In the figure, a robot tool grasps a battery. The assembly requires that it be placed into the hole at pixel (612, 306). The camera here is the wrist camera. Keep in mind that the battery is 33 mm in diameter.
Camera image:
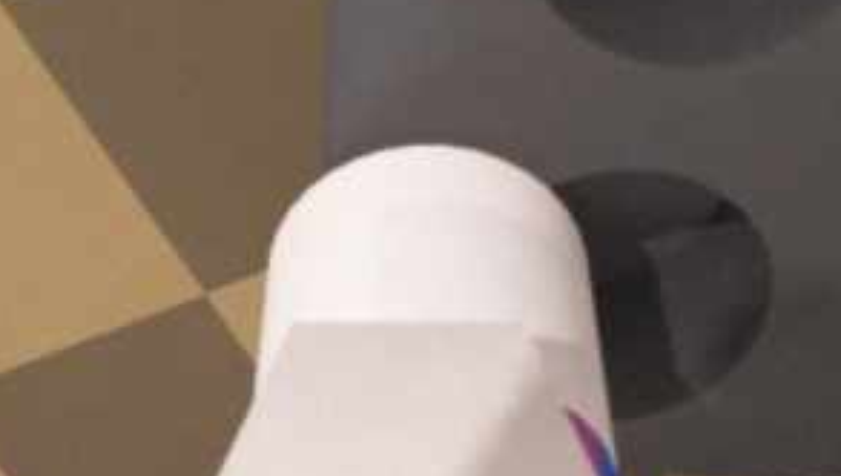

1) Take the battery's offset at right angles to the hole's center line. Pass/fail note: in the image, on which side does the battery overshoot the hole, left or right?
Left

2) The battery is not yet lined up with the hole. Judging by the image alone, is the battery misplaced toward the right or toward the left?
Toward the left

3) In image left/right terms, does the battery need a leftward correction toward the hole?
No

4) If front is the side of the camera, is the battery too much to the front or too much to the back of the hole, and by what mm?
Too much to the front, 5.8 mm.

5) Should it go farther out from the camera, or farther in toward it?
Farther out from the camera, 5.8 mm.
